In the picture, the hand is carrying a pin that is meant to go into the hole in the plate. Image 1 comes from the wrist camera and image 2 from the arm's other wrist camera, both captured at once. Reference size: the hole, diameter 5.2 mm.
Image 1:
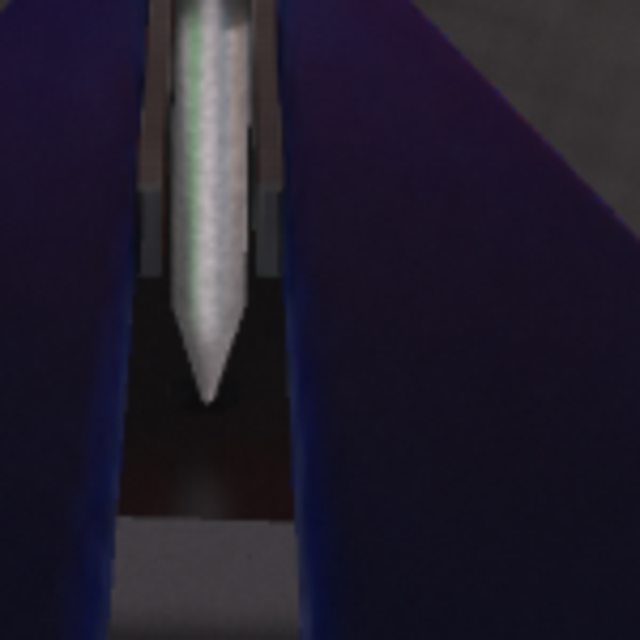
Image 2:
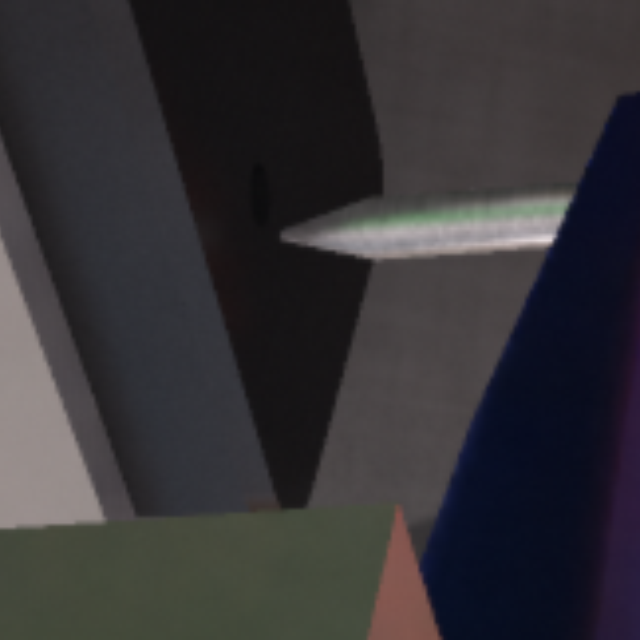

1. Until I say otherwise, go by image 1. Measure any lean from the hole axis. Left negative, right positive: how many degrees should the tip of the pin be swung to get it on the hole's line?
-2°
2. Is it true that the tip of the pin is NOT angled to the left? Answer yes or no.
yes
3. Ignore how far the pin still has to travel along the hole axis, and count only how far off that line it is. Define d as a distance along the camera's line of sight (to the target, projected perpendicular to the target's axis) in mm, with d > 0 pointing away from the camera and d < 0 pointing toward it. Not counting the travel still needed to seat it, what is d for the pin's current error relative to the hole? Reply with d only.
-5.3
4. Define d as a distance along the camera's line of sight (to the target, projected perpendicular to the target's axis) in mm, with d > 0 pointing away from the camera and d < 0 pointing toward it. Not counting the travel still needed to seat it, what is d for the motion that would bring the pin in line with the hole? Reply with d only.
5.3
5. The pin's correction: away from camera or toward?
Away from the camera.
